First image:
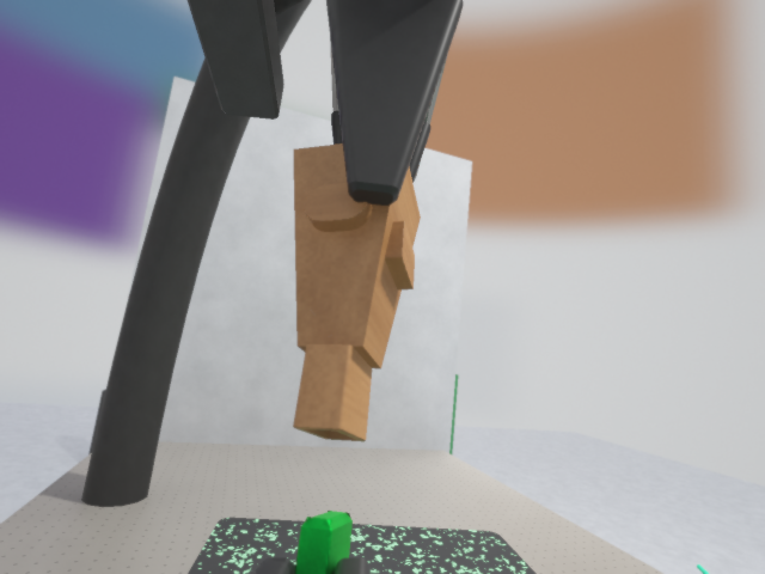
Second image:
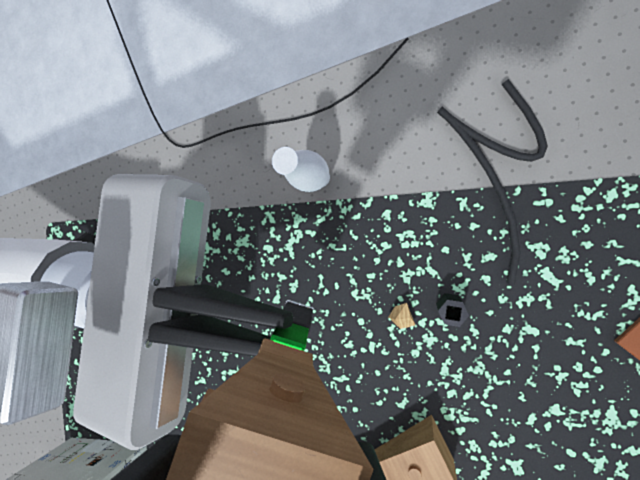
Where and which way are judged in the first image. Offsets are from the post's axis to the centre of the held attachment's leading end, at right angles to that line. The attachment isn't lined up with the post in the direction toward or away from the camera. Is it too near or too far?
Too far

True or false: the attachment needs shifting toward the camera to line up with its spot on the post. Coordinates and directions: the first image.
True

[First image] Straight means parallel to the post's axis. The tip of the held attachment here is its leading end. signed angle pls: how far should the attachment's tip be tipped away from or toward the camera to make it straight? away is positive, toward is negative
+3.0°

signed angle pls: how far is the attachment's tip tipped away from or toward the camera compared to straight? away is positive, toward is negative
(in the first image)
-3.0°

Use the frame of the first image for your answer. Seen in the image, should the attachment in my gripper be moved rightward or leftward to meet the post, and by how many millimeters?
Rightward, 1.6 mm

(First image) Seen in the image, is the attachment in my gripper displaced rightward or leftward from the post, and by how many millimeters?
Leftward, 1.6 mm

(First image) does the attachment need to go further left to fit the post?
no
